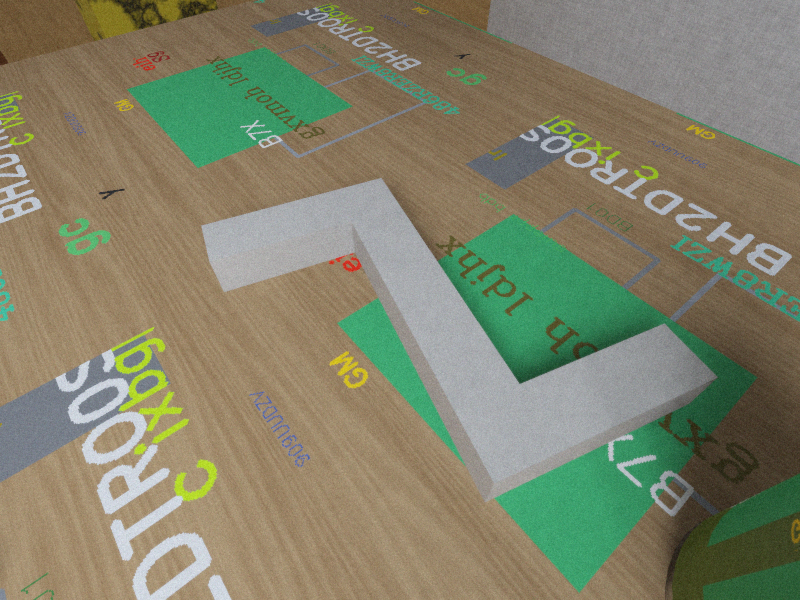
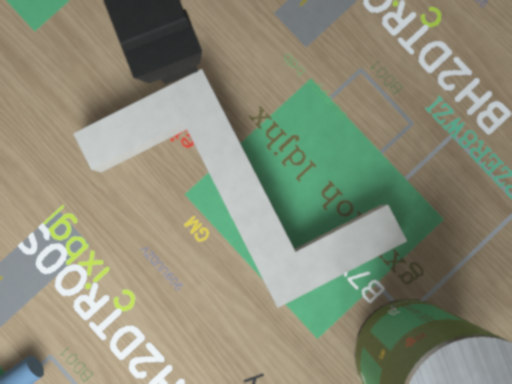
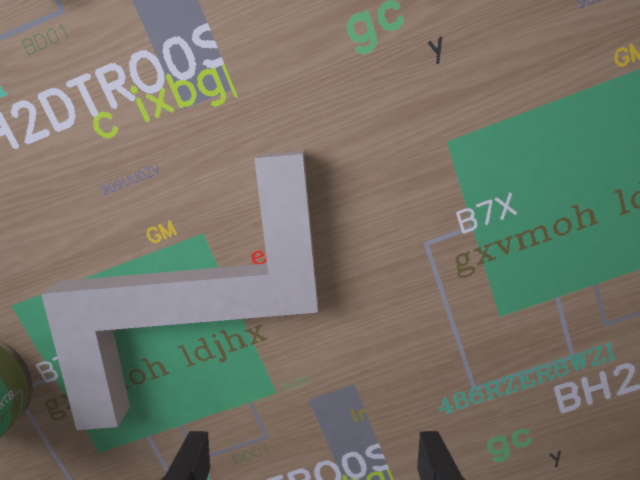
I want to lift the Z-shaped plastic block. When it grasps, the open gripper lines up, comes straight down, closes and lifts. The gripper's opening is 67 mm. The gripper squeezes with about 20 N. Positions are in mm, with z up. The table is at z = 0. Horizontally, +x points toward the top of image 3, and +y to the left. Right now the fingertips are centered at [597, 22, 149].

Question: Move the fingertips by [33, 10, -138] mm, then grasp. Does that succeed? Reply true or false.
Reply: true

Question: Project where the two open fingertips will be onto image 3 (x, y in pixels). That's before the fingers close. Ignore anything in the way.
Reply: [240, 236] and [355, 237]

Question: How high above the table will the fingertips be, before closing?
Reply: 10 mm
